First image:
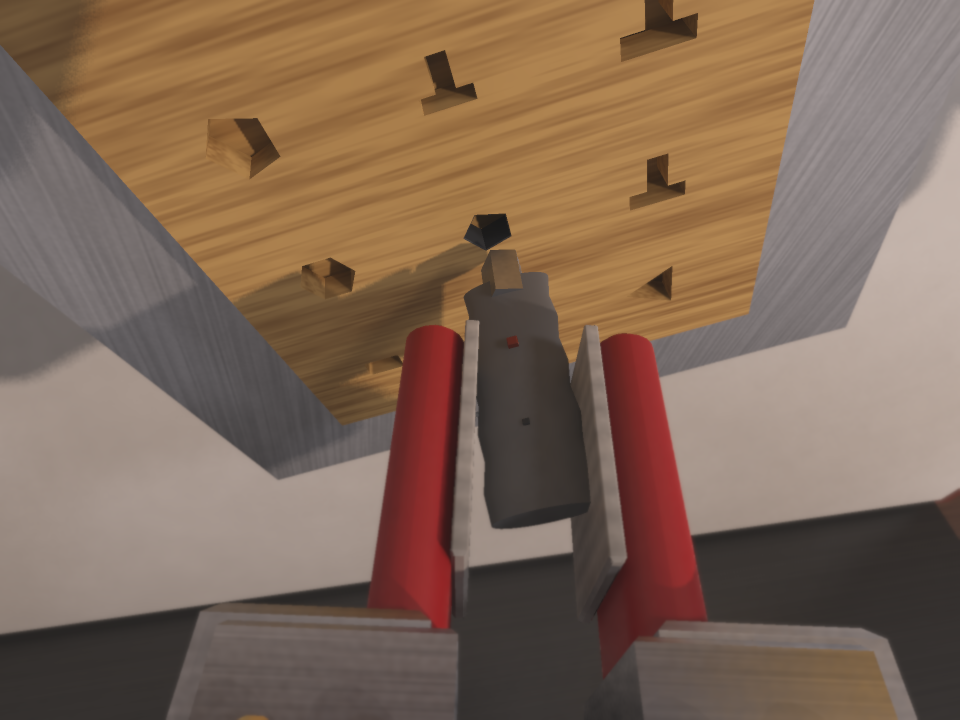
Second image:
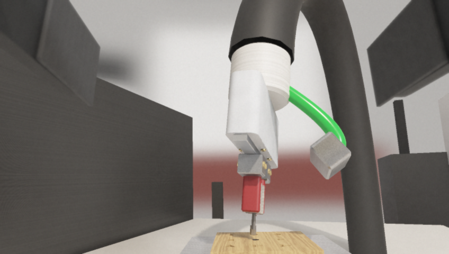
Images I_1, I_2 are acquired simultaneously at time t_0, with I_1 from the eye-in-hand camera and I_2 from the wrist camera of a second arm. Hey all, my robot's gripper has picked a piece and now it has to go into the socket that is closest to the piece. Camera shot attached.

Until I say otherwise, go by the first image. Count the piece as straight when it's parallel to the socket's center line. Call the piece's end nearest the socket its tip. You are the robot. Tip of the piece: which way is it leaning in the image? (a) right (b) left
a
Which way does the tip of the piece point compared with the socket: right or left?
Right
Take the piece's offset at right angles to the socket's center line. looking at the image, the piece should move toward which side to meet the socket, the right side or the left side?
the left side
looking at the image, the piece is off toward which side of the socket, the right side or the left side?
the right side
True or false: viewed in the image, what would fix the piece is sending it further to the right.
False
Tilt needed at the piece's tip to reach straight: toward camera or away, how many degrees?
Toward, 5°
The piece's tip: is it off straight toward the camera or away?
Away, by 5°.
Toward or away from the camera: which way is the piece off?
Away from the camera
